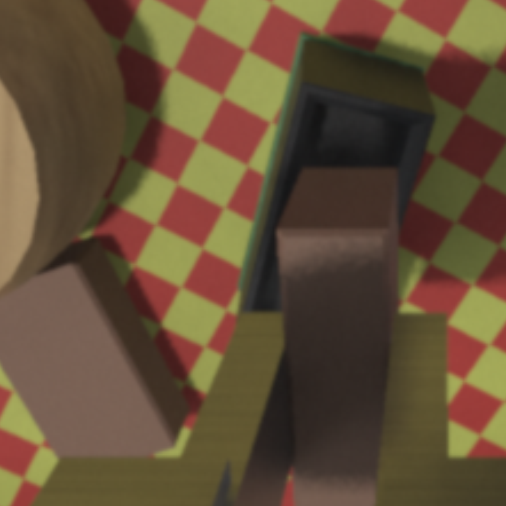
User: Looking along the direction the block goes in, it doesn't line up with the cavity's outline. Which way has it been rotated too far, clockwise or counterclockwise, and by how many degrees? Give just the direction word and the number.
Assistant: counterclockwise 16.7

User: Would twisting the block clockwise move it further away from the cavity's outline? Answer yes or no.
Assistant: No

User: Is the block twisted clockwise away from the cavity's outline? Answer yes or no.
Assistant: No

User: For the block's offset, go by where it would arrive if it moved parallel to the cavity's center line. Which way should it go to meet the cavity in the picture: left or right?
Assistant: Left

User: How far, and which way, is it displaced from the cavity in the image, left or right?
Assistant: 4 mm right

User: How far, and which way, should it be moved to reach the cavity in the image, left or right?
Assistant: 4 mm left

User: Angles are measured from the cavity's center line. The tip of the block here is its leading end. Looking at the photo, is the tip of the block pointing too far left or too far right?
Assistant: It's pointing too far right.

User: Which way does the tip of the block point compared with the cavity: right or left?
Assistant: Right

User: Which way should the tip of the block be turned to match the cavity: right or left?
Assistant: Left

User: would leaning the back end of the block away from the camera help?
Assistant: yes
